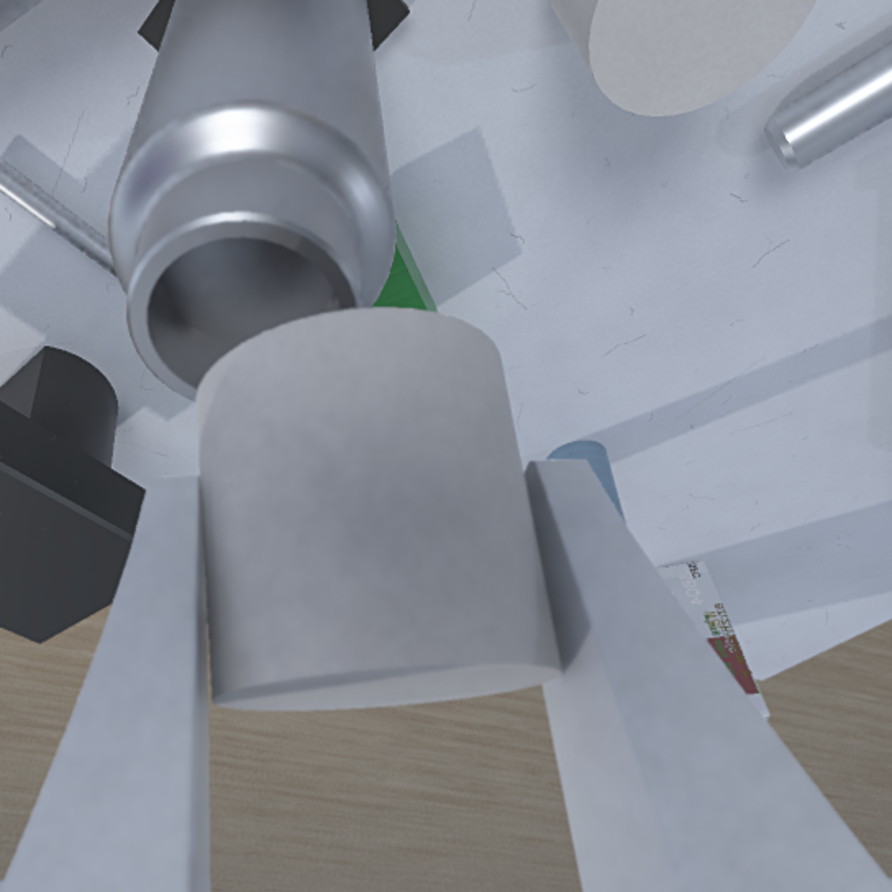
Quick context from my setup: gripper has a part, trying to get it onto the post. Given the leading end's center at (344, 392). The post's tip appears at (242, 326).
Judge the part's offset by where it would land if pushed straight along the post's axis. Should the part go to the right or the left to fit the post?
It should go to the left.
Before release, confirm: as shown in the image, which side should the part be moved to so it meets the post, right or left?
Left
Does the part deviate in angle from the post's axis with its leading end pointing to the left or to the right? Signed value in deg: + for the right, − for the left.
-6.1
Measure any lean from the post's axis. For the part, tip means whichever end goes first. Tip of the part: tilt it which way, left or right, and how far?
6.1° to the right
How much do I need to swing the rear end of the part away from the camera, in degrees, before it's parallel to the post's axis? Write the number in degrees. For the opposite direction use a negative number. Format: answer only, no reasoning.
-21.7
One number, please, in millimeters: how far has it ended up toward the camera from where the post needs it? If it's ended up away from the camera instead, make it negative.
-3.9 mm
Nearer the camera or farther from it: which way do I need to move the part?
Nearer the camera.
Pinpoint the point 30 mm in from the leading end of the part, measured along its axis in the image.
(380, 684)
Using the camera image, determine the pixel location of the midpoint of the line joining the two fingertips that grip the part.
(359, 489)
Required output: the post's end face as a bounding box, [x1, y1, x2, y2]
[130, 220, 357, 411]
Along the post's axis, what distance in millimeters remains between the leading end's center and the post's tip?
6.0 mm
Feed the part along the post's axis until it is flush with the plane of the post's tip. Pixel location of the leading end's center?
(343, 356)
